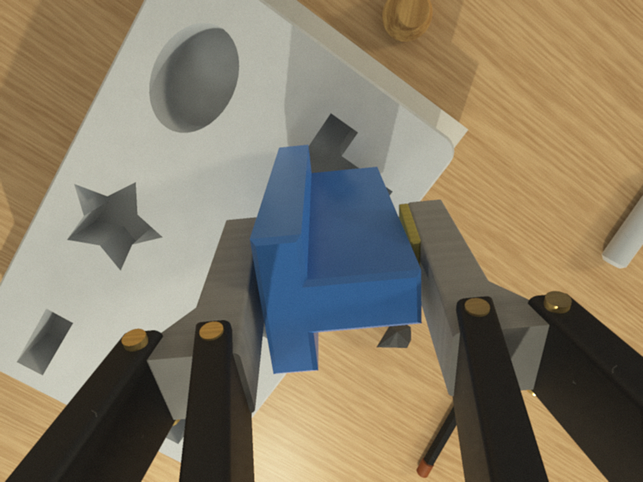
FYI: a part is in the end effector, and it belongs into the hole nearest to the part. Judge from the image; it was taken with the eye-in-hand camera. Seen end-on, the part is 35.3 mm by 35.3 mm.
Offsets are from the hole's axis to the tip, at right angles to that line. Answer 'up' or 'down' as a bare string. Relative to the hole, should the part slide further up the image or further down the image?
up

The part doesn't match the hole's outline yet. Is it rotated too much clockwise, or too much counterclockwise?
It's rotated too much counterclockwise.

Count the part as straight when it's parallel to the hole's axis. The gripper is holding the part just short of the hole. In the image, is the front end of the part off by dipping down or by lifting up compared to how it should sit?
up

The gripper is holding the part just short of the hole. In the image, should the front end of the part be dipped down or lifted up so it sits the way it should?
down

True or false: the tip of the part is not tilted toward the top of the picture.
False

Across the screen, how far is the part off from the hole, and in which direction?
4.5 mm to the left

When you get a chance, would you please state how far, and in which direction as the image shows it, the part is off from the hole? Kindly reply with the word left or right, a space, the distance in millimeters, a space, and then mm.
left 4.5 mm

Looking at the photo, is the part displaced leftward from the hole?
Yes
